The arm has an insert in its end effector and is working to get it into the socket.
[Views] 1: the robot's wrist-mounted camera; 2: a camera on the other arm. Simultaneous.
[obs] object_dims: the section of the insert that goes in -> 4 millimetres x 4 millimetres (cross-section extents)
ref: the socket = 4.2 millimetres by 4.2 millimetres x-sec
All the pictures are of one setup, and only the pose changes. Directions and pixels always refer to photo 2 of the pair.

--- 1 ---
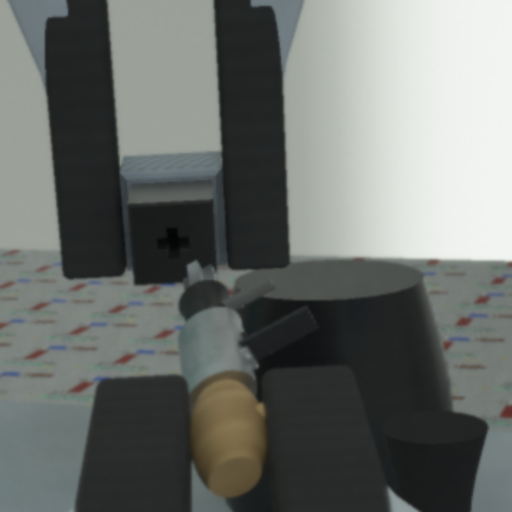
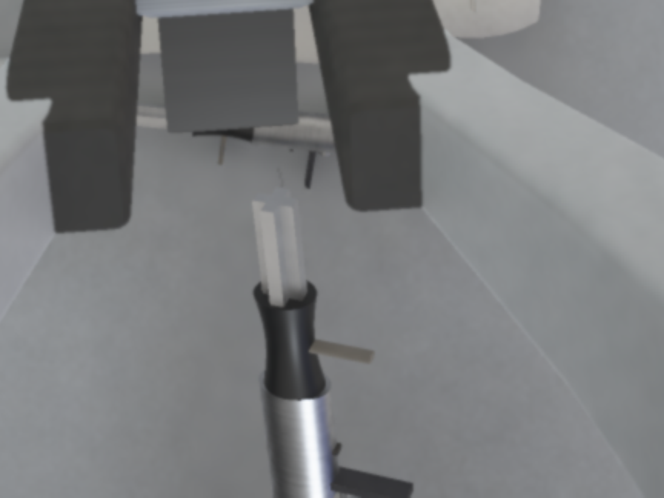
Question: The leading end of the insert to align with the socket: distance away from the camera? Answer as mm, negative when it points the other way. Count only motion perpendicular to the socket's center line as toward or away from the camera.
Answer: -1.1
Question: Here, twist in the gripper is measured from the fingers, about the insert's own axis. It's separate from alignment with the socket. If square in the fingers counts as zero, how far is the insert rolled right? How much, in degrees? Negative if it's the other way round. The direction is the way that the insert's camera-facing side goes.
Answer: -25
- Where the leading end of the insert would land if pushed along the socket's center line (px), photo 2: (269, 89)

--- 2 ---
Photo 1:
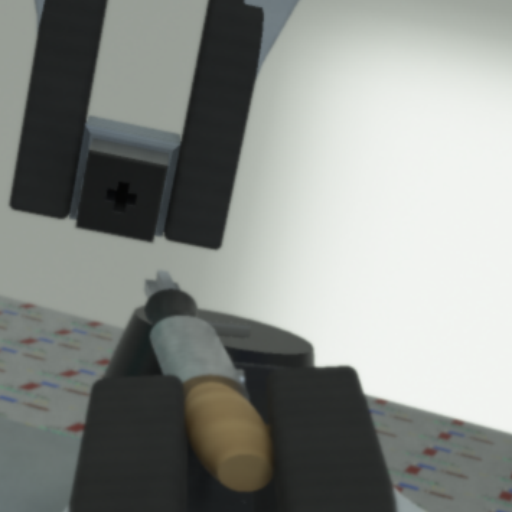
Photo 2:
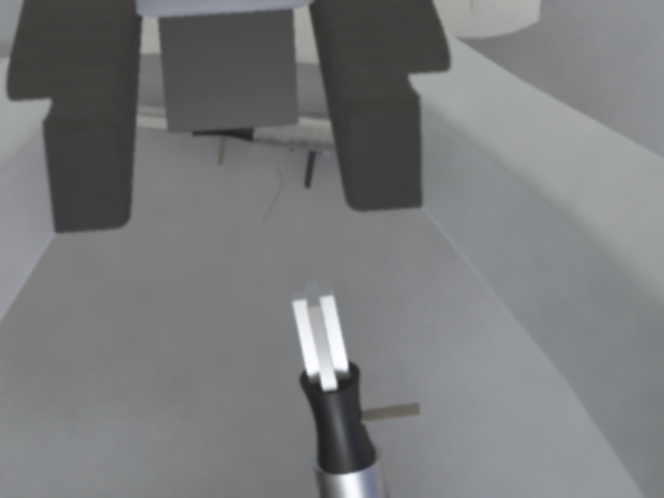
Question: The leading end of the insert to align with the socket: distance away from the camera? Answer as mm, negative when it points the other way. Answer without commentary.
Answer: -5.2
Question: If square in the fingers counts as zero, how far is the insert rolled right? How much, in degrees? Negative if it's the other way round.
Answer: +12
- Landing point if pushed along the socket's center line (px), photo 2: (303, 64)

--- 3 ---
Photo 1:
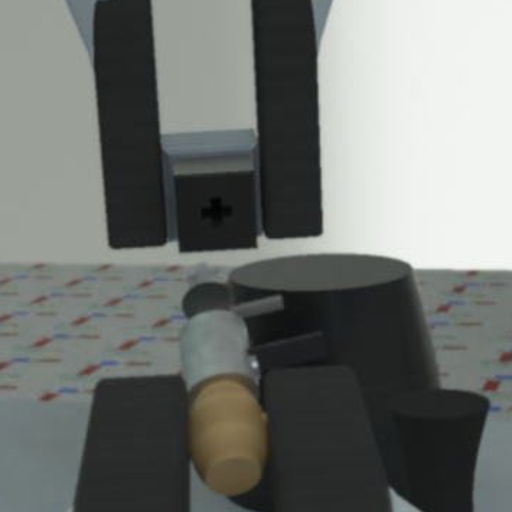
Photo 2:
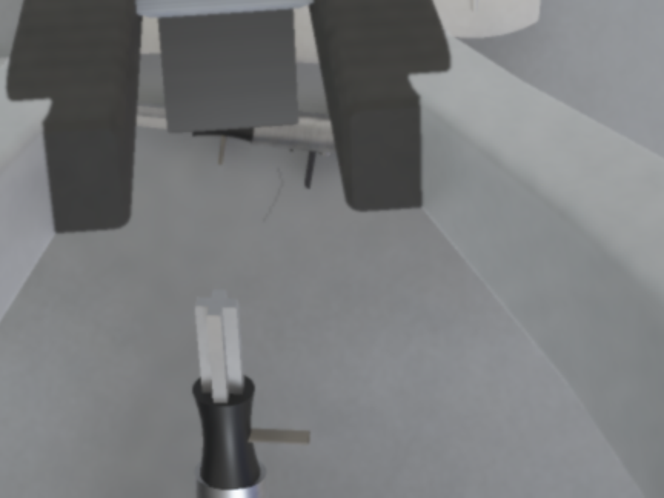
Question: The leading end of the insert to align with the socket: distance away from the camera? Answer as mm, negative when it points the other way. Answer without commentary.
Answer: -2.2
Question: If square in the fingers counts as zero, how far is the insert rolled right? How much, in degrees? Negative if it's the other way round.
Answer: -10
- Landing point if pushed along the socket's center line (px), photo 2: (200, 87)

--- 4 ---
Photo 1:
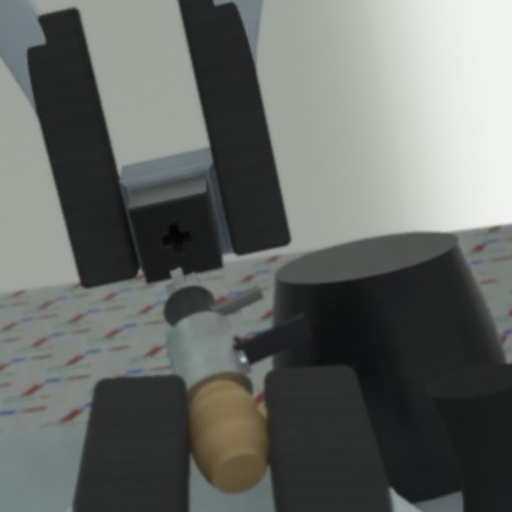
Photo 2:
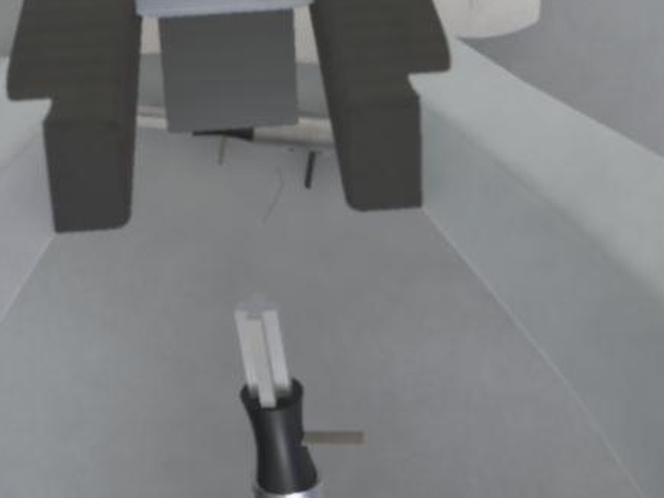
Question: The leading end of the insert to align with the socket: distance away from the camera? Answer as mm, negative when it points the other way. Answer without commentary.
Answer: +0.2
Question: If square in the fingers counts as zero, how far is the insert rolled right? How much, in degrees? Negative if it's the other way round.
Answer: -21
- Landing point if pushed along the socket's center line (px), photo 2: (243, 98)

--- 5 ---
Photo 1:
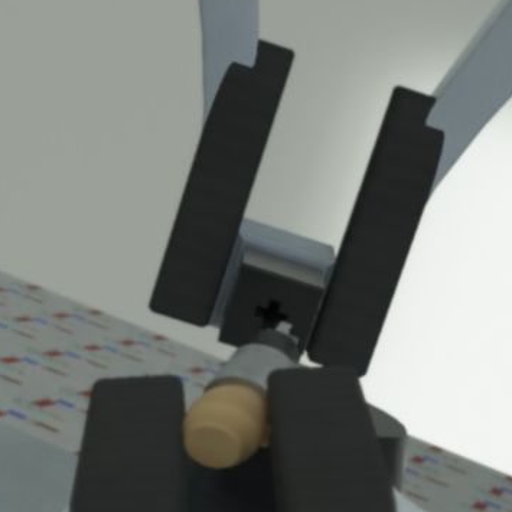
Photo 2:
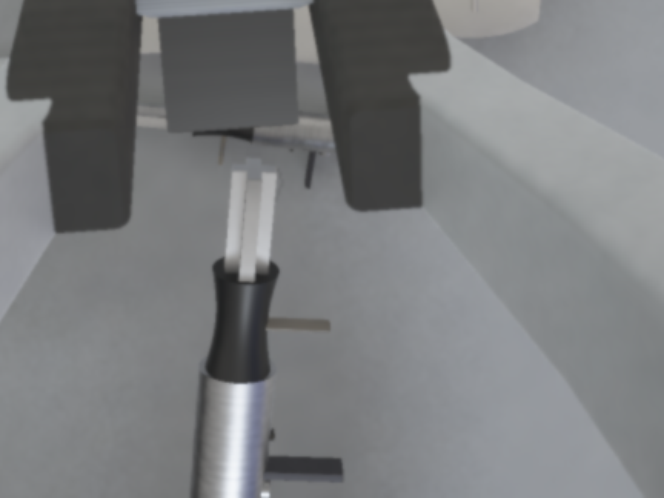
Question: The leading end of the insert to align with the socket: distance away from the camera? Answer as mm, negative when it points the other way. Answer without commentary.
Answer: -0.4
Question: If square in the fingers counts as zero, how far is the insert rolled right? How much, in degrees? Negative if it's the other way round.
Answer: +20
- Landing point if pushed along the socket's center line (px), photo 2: (250, 94)
